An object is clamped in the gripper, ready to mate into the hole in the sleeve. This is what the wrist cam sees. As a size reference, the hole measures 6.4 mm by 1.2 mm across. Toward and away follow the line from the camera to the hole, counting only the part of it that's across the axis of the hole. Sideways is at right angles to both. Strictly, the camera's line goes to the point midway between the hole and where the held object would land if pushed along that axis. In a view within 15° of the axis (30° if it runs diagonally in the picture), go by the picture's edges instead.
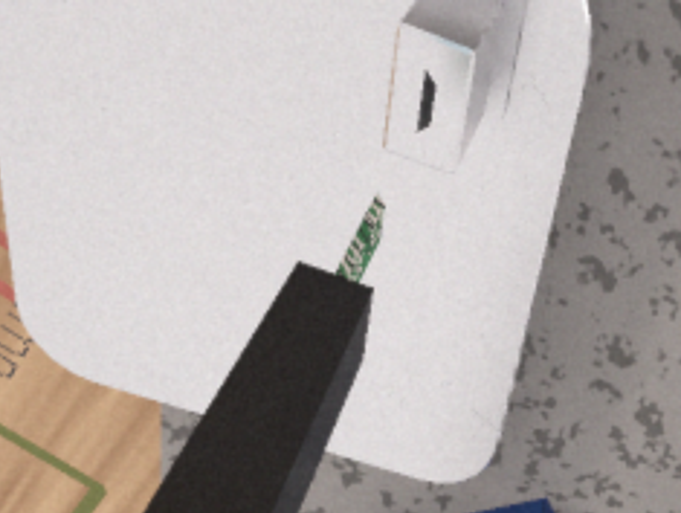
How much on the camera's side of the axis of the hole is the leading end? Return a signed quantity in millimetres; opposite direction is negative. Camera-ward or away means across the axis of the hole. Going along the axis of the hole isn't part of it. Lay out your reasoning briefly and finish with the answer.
Leading end at [378, 220], hole at [427, 103]
Gap along the axis ≈ 17.9 mm
Pushed straight in, it lands at [424, 137]
Its miss has a component of 29.1 px further from the camera
Scale that way ≈ 9.34 px/mm
Offset = 29.1 / 9.34 = 3.1 mm
So: -3.1

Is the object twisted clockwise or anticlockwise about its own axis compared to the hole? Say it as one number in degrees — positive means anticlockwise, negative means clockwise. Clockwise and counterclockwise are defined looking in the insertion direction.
-2

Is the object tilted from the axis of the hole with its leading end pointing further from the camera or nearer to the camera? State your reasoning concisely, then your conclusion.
Leading end at [378, 220]
30 mm back along its center line: [268, 436]
If it were straight, that would be at [271, 415]
The difference has a component of 20.9 px further from the camera
At about 10.27 px/mm, that's 20.9 / 10.27 = 2.0 mm
Its tail end leans asin(2.0 / 30) = 4° that way, so its leading end points nearer to the camera
So: Nearer
